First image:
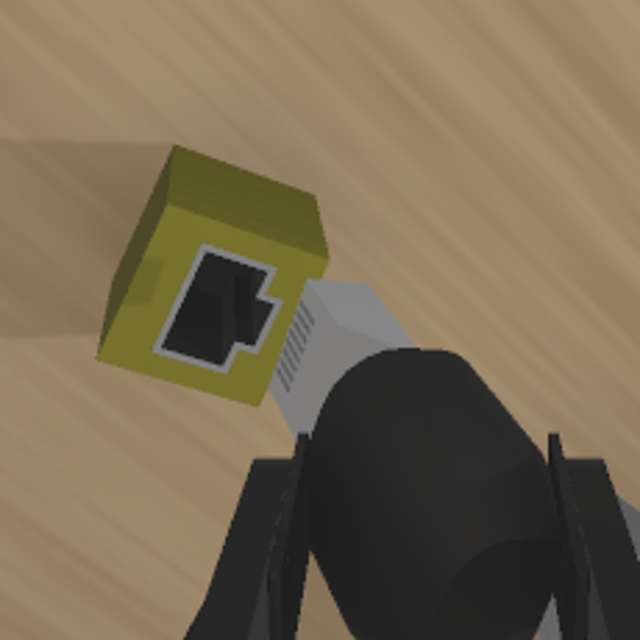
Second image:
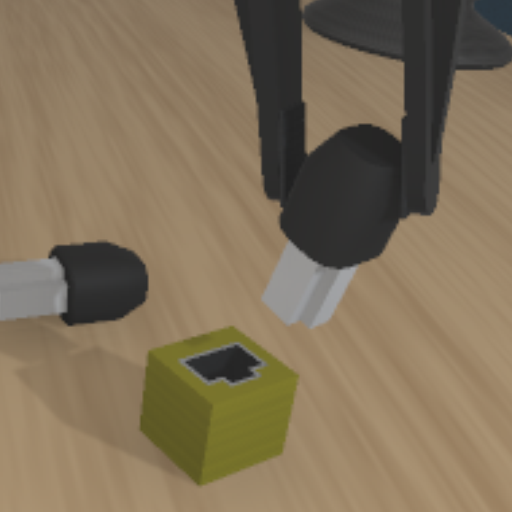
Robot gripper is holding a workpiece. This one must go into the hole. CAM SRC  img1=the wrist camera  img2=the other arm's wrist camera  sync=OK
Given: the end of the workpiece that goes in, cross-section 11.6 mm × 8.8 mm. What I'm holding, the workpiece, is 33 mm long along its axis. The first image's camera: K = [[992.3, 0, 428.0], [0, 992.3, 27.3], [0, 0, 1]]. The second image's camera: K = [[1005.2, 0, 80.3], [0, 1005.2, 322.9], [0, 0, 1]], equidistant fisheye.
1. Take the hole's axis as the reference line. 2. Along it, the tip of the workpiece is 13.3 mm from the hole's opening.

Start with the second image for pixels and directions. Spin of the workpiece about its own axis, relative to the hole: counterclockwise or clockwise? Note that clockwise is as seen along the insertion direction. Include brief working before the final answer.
Across its tip, its midline runs from (279, 287) to (314, 321)
Matched to the hole, that would run from (281, 286) to (312, 322)
So it's rolled about 6° counterclockwise
Answer: counterclockwise

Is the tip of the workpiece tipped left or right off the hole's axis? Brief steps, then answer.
Tip at (296, 304)
30 mm back along its center line: (367, 160)
If it were straight, that would be at (326, 134)
The difference has a component of 43.5 px right
At about 6.55 px/mm, that's 43.5 / 6.55 = 6.6 mm
Its tail end leans asin(6.6 / 30) = 13° that way, so its tip points left
Answer: left

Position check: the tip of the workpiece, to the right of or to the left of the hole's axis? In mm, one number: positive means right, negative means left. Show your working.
Tip at (296, 304), hole at (223, 362)
Gap along the axis ≈ 13.3 mm
Pushed straight in, it lands at (284, 371)
Its miss has a component of 61.2 px right
Scale that way ≈ 5.76 px/mm
Offset = 61.2 / 5.76 = 10.6 mm
Answer: +10.6

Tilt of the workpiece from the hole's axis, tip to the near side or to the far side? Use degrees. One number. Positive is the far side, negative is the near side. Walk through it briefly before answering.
If it were straight, the workpiece would be seen about 62° from end-on
It's seen about 53° from end-on
Its tail end leans 62 - 53 = 9° to the near side, so its tip points to the far side
Answer: +9

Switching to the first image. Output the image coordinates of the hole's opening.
(214, 309)

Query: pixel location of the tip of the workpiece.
(317, 333)

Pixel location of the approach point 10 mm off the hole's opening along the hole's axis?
(214, 362)

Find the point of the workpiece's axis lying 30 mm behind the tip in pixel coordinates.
(472, 578)

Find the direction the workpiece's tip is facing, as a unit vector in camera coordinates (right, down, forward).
[-0.45, -0.32, 0.83]

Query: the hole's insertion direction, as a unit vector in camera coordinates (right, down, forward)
[-0.20, -0.25, 0.95]

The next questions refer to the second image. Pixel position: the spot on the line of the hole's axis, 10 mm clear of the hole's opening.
(231, 312)

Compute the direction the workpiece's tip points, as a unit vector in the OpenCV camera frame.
[-0.23, 0.70, 0.67]

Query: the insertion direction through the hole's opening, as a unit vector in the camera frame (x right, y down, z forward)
[-0.06, 0.86, 0.51]

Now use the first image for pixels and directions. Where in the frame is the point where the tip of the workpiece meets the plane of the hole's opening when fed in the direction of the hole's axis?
(305, 266)

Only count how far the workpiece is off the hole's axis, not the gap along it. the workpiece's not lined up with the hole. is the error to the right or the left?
to the right

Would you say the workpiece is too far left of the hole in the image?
No
